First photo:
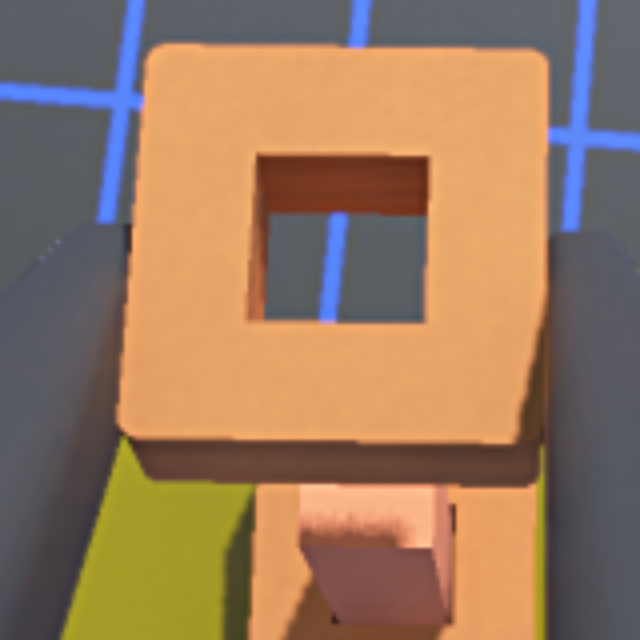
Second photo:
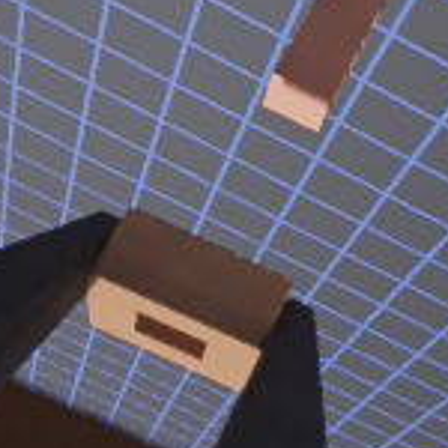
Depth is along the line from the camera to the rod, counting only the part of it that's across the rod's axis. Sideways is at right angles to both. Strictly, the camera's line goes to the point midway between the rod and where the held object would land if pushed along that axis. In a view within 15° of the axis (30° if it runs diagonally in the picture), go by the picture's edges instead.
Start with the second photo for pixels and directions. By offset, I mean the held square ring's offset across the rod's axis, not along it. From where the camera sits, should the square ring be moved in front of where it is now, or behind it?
in front
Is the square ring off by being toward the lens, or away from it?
Away from the lens, 4.9 mm.
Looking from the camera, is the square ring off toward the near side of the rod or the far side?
Far side
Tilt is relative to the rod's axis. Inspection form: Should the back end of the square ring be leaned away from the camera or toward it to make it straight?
The back end should be leaned 5° toward the camera.
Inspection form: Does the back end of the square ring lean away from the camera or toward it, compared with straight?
The back end leans 5° away from the camera.
